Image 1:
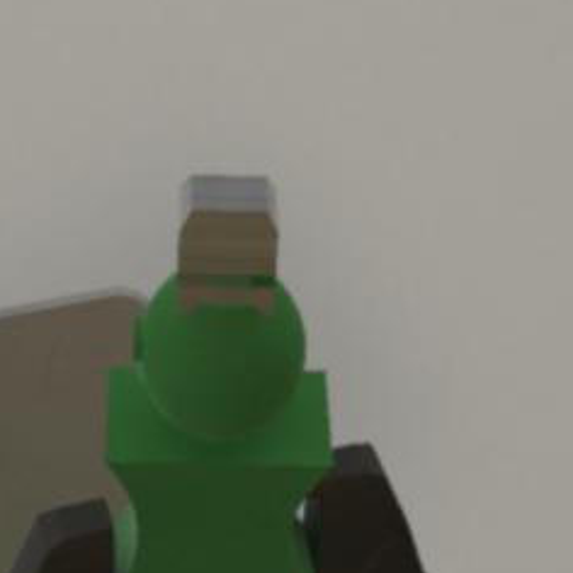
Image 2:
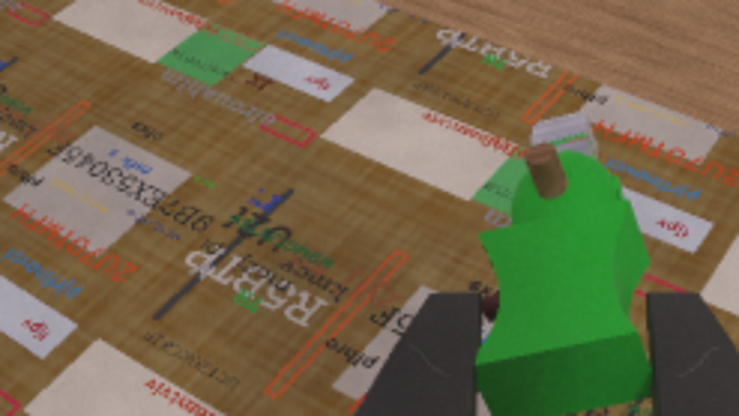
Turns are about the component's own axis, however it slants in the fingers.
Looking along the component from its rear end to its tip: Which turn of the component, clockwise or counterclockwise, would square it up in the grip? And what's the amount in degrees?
17 degrees clockwise

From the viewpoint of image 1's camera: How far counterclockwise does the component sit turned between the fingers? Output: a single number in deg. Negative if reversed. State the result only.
-17

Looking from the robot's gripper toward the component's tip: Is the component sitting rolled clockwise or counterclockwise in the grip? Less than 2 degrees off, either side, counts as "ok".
Counterclockwise

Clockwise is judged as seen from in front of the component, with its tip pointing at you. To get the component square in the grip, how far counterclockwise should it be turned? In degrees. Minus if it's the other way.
17
